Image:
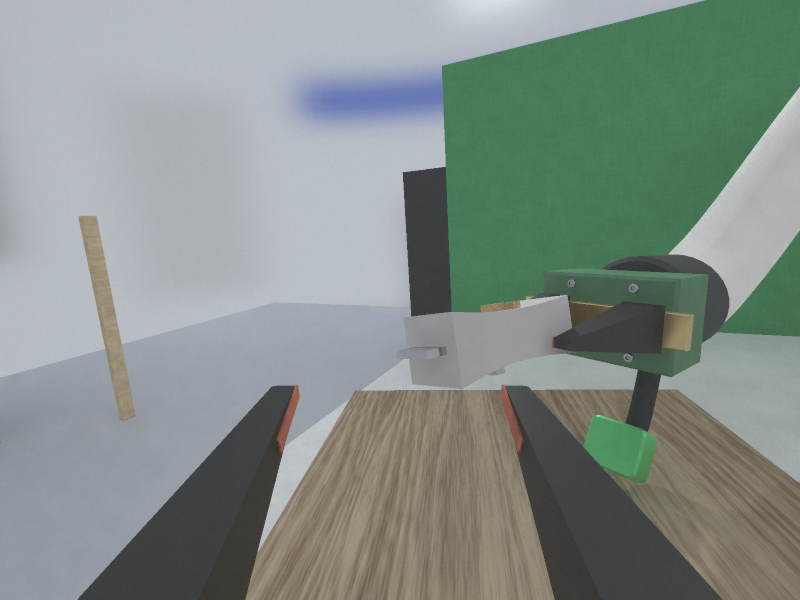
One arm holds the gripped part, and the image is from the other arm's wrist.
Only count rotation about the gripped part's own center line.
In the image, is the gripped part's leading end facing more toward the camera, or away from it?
Toward

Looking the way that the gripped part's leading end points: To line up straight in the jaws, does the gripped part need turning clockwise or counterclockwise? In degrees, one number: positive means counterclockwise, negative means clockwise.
12

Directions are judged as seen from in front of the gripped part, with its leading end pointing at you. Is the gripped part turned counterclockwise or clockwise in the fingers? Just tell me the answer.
Counterclockwise

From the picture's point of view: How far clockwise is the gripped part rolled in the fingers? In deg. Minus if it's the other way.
-12

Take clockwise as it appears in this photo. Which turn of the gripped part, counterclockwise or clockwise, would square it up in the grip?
Clockwise
